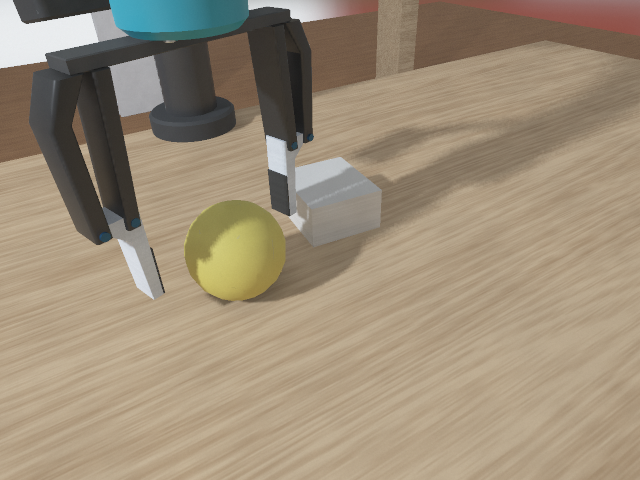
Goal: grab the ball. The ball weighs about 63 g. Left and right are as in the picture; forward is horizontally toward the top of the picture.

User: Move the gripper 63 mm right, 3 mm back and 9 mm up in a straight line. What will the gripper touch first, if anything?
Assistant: The block
